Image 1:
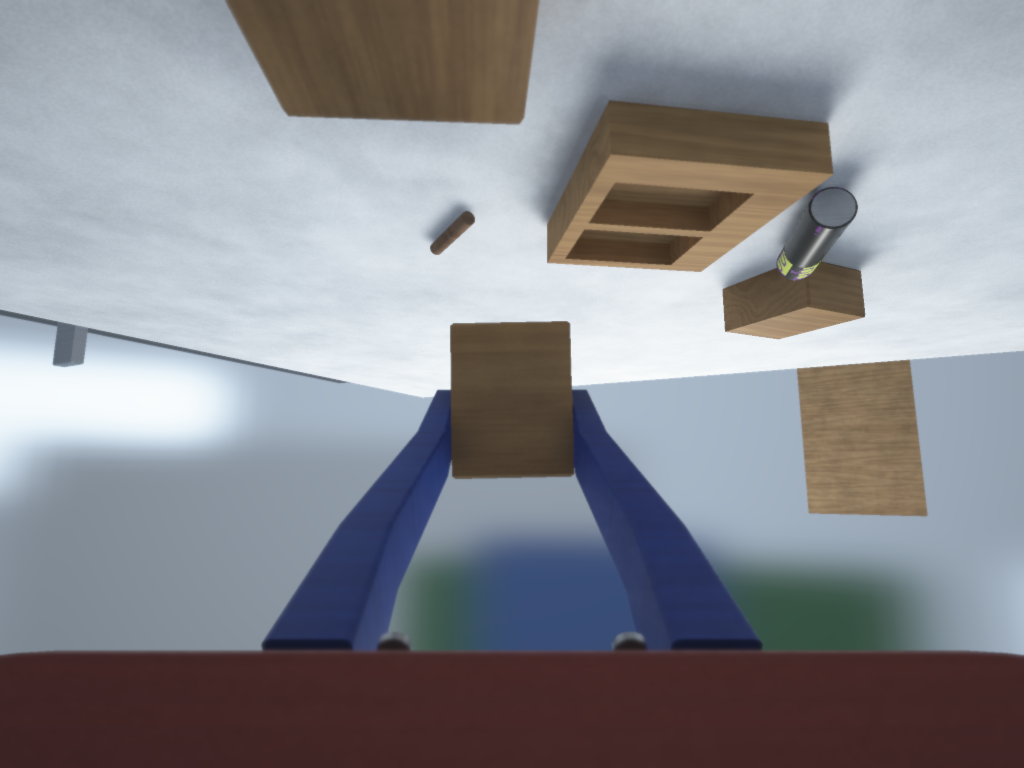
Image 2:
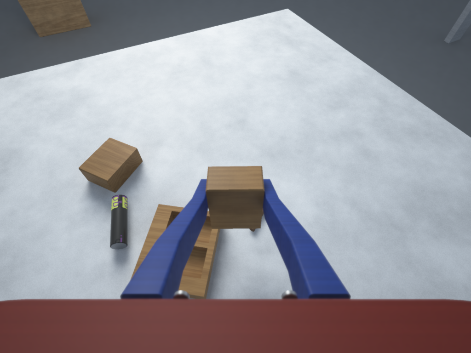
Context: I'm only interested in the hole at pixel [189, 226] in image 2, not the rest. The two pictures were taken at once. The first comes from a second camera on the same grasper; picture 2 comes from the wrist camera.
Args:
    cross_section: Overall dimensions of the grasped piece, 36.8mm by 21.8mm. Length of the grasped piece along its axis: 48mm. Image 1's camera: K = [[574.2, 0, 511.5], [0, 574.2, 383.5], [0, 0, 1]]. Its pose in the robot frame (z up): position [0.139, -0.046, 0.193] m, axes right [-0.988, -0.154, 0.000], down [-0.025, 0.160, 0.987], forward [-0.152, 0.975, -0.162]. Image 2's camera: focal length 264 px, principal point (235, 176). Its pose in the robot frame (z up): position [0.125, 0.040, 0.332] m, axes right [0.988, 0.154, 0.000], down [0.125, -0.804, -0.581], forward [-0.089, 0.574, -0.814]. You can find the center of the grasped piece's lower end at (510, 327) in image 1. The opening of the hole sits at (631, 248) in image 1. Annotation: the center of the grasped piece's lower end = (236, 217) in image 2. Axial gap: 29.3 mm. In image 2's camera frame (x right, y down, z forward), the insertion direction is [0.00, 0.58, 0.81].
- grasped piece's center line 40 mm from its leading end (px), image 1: (512, 451)
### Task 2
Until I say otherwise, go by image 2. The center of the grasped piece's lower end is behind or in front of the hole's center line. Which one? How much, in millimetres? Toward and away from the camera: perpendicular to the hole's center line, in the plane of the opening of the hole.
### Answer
in front, 13.9 mm
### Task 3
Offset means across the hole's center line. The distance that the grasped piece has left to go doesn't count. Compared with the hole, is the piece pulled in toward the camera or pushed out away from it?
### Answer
Pulled in
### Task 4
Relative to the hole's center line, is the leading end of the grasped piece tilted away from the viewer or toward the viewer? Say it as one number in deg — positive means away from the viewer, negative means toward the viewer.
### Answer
-6
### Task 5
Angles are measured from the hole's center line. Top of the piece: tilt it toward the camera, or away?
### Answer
Toward
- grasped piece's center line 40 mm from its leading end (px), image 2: (235, 184)
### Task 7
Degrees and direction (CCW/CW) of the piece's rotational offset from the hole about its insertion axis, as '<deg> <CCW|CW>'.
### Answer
9 CCW
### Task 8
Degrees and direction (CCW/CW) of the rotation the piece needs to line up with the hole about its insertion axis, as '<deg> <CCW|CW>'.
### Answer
9 CW
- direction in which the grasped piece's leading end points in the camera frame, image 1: [-0.02, -1.00, 0.06]
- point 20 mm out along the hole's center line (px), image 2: (186, 216)
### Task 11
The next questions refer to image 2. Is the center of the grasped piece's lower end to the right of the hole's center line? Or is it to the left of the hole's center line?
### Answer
right
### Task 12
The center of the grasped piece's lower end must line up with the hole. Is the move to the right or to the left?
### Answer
left
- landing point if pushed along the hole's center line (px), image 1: (510, 241)
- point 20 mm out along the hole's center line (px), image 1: (633, 304)
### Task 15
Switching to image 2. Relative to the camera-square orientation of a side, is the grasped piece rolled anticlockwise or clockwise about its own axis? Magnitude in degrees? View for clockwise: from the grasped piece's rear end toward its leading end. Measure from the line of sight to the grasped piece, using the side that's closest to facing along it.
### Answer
clockwise, 2°
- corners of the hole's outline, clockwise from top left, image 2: (171, 210), (214, 216), (208, 243), (163, 236)
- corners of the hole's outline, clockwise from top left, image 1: (584, 229), (703, 237), (670, 265), (565, 258)
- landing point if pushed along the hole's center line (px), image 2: (236, 232)
